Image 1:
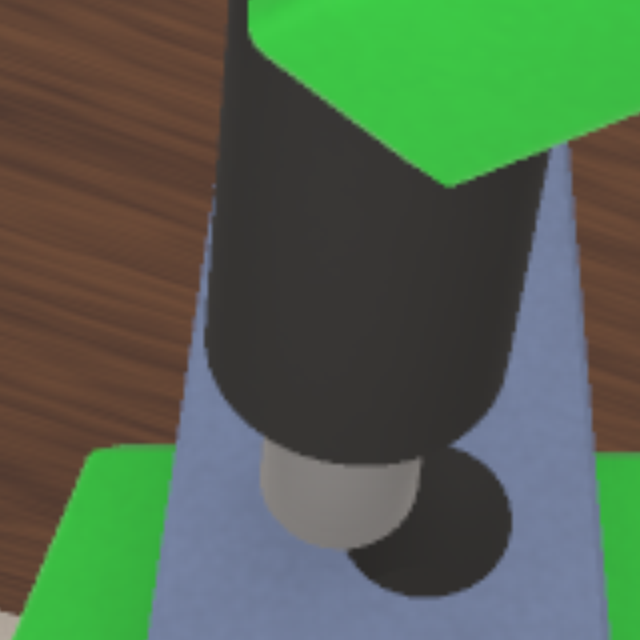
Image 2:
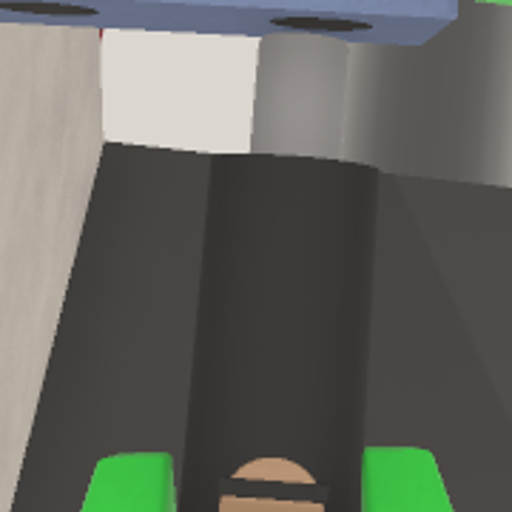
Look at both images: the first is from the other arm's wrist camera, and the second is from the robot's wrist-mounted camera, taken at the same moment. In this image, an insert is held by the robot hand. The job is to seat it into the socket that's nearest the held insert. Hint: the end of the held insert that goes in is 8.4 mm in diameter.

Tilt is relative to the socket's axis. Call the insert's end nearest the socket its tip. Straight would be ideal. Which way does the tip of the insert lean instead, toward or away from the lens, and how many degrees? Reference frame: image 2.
Away from the lens, 5.1°

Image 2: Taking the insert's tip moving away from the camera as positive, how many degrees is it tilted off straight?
5.1°

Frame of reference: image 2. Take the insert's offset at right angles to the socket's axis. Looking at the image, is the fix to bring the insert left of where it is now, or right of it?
The fix is to bring it right.

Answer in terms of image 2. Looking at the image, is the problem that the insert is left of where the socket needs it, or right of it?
It's left of it.

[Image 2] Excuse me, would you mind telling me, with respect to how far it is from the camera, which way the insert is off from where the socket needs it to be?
Too far from the camera

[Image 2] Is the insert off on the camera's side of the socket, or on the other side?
the other side

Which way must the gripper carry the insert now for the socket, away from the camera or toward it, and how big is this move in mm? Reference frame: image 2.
Toward the camera, 4.6 mm.
